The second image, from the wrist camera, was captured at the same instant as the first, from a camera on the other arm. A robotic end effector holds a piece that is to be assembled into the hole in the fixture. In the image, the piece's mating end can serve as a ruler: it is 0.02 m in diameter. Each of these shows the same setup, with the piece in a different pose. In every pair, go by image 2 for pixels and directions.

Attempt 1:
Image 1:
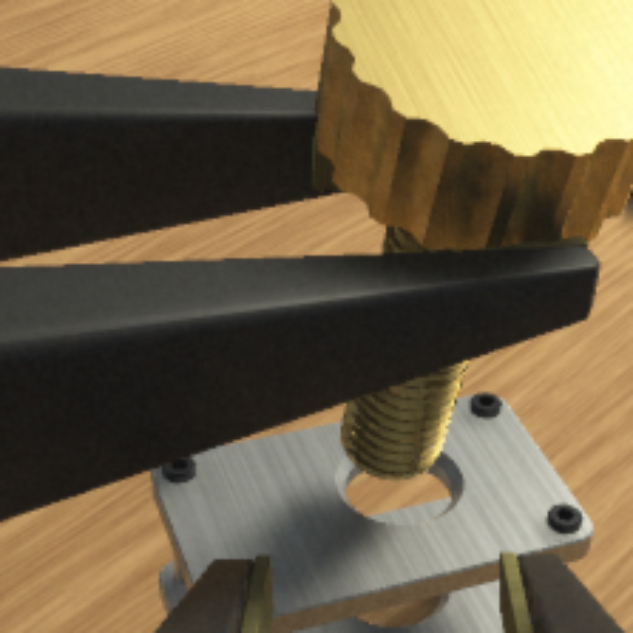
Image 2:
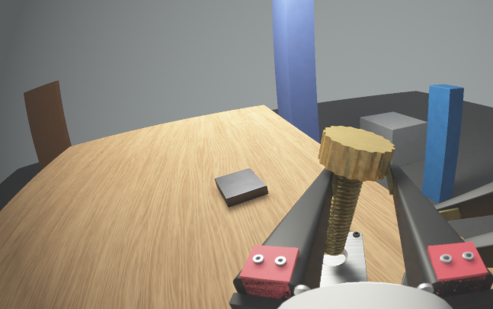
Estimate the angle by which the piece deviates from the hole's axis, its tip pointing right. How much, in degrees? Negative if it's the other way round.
-15
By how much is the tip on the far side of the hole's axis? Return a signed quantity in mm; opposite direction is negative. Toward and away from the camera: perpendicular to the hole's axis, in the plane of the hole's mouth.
-2.7

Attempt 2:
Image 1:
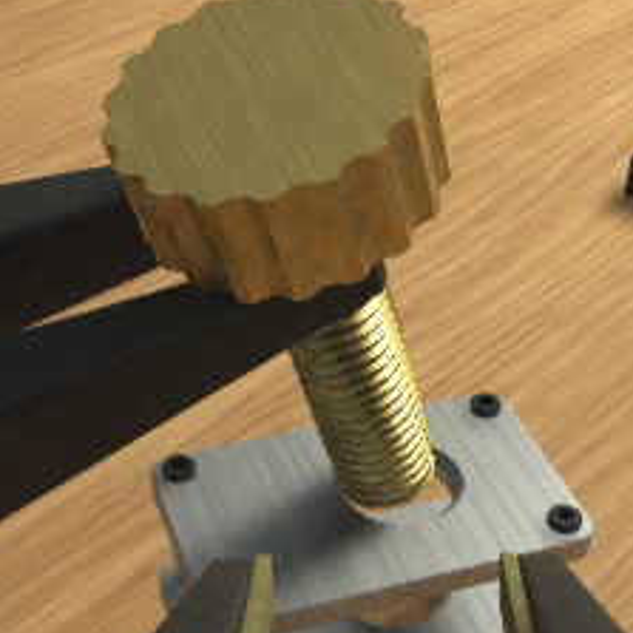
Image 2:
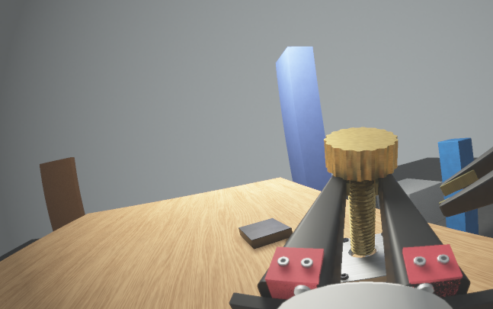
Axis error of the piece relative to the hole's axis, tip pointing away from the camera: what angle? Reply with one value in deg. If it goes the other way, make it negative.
18
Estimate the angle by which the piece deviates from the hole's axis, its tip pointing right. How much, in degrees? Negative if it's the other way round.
-6
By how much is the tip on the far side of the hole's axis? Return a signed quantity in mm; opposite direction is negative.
-2.8

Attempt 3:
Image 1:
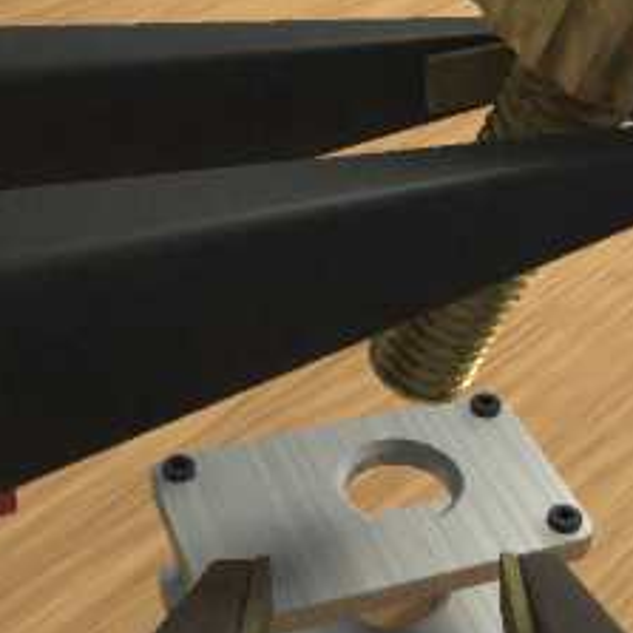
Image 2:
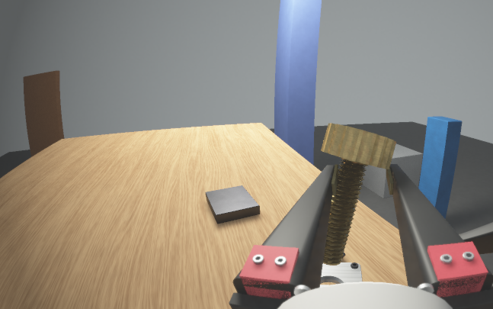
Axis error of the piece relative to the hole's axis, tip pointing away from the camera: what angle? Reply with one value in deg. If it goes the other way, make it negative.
-14
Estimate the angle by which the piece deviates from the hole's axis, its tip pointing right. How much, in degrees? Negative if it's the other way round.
-13
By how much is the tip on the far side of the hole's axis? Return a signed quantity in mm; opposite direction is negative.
1.8

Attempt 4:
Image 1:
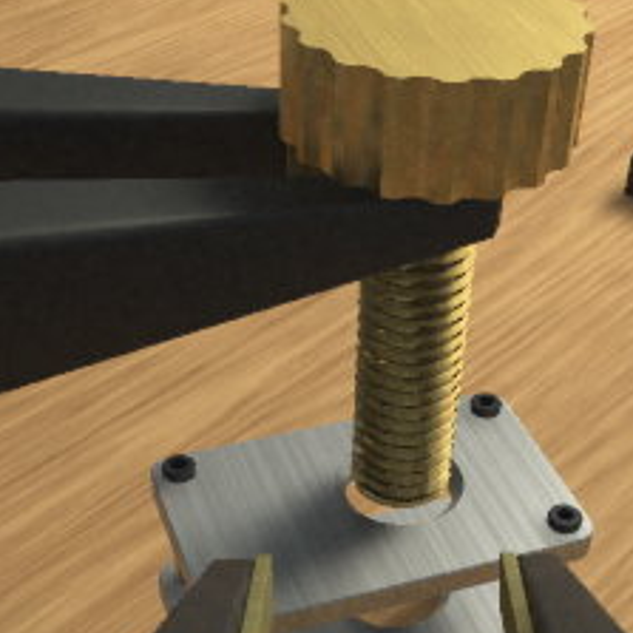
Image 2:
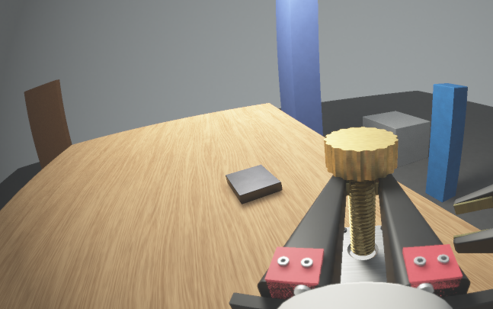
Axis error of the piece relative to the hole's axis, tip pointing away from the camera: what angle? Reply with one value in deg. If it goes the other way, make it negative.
0
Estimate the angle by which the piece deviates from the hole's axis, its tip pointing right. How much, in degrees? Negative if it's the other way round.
0
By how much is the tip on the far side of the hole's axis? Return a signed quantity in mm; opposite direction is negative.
0.0

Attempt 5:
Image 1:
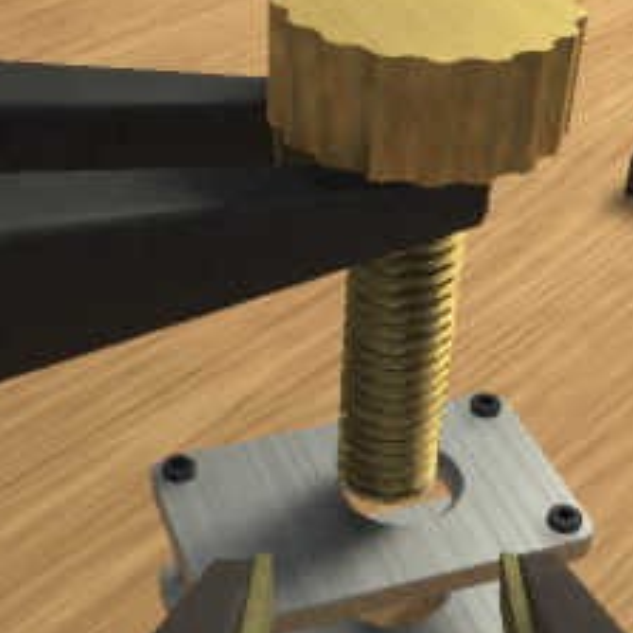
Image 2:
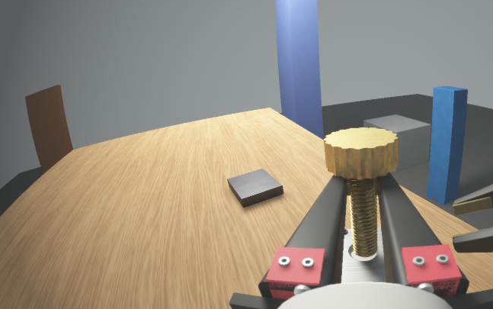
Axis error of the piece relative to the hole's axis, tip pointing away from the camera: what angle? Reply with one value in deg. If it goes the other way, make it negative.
-1
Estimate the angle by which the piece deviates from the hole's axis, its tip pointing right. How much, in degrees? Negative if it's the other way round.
1
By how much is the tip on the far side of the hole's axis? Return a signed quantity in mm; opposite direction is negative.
-3.5
